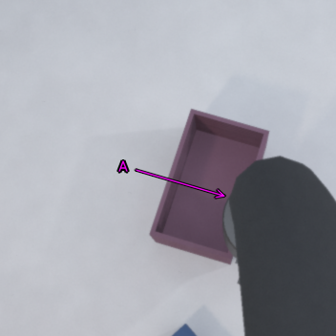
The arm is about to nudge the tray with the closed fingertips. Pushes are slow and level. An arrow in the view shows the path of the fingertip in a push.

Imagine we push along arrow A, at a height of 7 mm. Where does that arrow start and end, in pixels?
From (136, 170) to (224, 195)

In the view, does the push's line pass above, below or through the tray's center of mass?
Through it

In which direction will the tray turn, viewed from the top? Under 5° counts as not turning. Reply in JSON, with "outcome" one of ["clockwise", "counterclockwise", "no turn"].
{"outcome": "no turn"}
